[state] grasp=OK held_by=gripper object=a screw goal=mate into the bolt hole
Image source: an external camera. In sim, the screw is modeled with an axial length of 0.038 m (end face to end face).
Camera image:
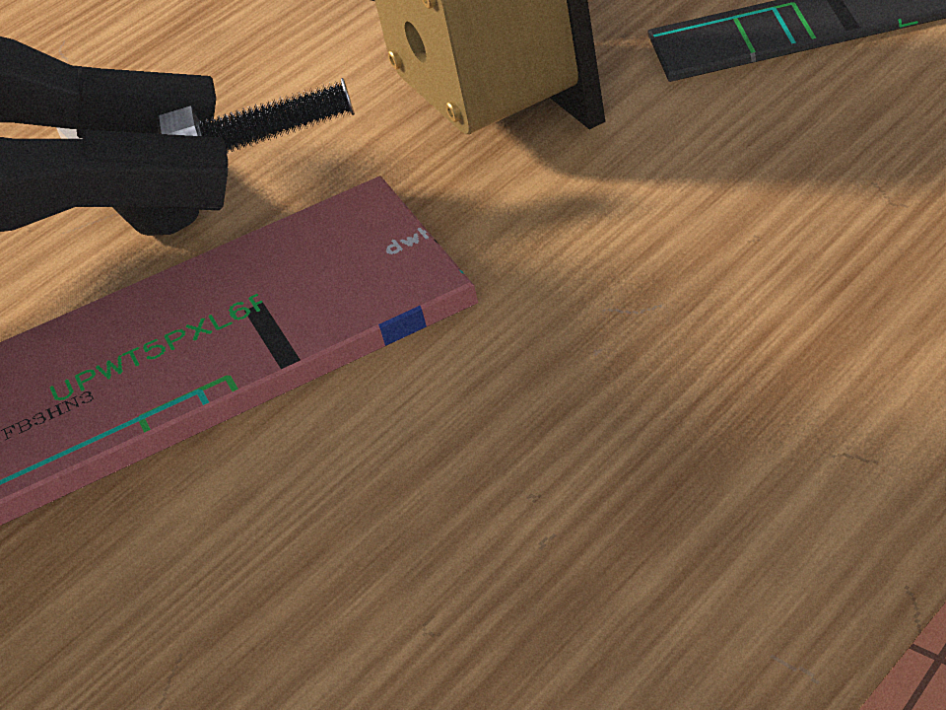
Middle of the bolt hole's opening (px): (415, 42)
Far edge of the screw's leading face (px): (349, 96)
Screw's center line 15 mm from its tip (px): (277, 118)
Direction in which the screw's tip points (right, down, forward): [0.96, -0.29, 0.02]
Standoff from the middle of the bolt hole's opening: 19.5 mm
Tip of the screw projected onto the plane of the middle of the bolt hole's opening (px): (434, 57)
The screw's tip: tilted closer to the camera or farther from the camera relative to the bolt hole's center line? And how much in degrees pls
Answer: 15° closer
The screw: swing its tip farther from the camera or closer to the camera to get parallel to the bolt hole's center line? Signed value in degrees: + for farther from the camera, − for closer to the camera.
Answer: 15
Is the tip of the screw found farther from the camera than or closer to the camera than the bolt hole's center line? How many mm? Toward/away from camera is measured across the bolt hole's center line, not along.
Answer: 7.3 mm closer
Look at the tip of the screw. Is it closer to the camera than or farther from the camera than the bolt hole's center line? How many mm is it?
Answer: 7.3 mm closer
